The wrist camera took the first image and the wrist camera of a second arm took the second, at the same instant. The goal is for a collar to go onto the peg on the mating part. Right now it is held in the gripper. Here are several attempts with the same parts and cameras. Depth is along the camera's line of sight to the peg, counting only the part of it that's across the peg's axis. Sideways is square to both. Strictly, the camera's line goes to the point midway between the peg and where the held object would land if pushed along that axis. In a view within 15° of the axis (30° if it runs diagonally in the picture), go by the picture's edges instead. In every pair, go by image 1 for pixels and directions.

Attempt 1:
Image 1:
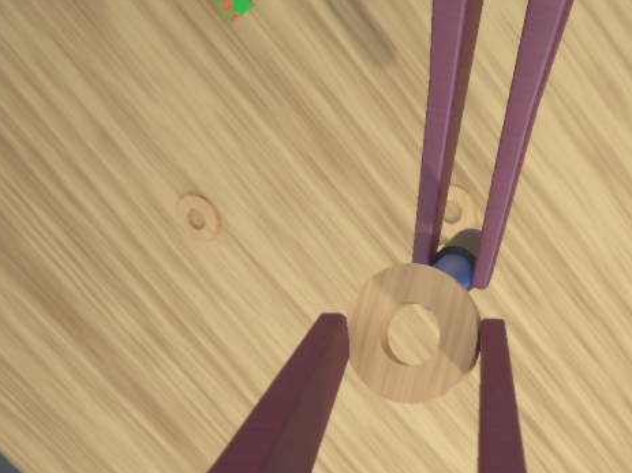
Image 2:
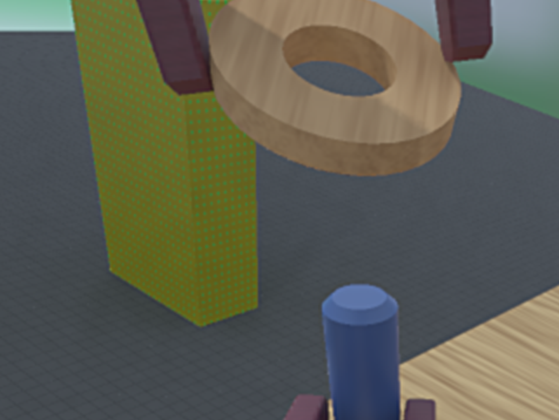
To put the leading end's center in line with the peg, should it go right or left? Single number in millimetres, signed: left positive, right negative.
+1.0

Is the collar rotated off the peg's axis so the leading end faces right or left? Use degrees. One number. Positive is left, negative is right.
-7

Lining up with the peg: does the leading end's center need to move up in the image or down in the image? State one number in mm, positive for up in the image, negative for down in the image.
+2.9

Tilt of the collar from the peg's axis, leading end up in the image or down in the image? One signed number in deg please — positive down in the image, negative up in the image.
+21
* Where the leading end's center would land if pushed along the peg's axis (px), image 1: x=440, y=302
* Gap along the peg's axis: 32.8 mm

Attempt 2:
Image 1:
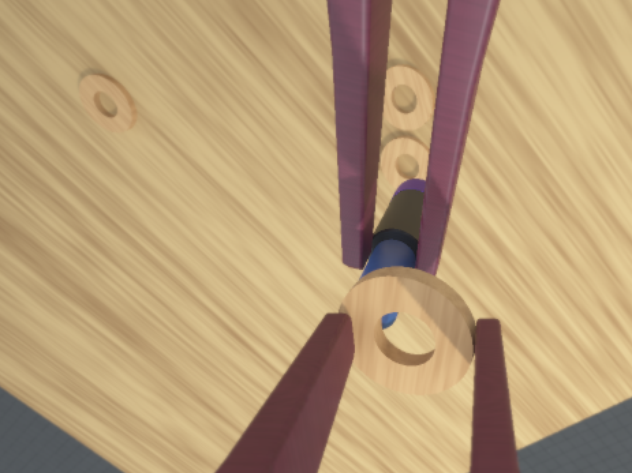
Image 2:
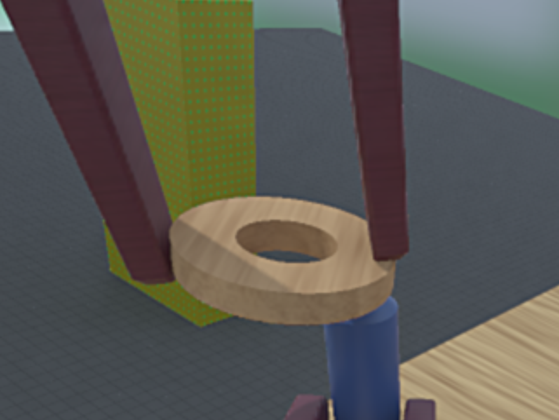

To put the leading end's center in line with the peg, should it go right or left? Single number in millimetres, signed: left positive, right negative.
+11.5

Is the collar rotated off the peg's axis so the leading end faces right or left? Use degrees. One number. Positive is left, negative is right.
-7
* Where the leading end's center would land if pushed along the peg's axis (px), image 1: x=414, y=318
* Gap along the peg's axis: 5.0 mm

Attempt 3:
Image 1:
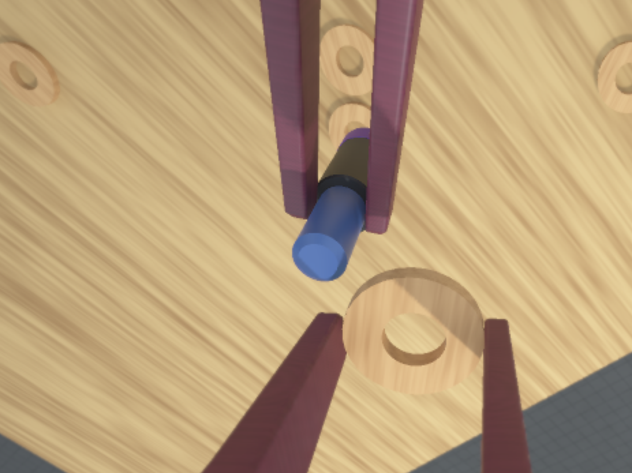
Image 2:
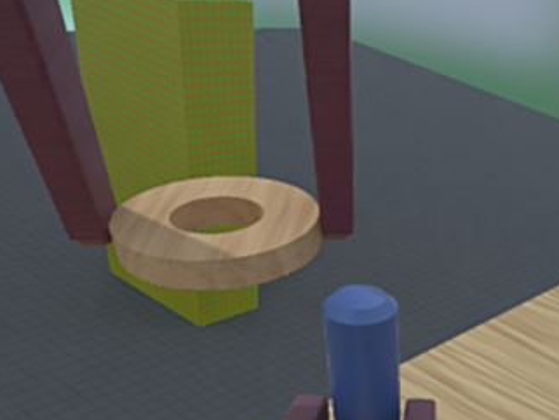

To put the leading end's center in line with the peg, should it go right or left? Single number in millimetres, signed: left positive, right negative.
+28.6

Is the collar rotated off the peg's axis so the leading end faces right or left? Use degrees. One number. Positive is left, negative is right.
+1

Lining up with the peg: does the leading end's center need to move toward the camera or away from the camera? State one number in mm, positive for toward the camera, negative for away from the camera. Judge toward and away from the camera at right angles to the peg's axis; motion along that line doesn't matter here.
+8.2

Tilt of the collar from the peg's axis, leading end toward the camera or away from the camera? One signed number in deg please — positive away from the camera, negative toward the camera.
+2
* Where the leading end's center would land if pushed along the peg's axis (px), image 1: x=417, y=321
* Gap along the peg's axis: 3.3 mm

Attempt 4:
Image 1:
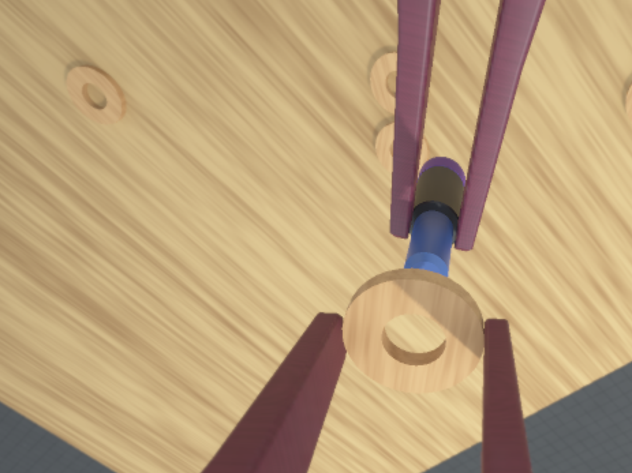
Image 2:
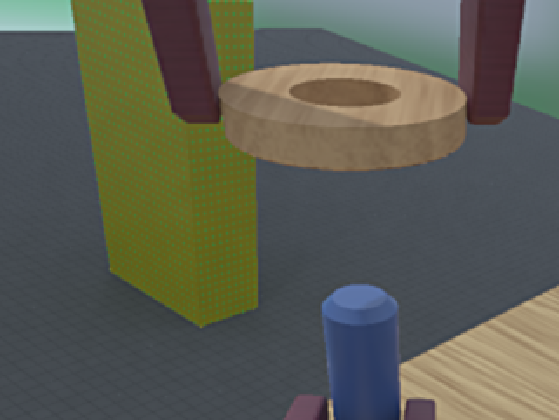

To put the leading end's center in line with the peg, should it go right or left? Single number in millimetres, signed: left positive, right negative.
0.0

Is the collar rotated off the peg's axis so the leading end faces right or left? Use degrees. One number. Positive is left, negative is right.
0

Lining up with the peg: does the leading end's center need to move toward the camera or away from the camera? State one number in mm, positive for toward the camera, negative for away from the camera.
0.0

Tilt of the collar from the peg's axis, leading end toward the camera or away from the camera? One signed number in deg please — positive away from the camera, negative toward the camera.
0
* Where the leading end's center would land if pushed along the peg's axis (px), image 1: x=425, y=275
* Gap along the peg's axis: 28.2 mm
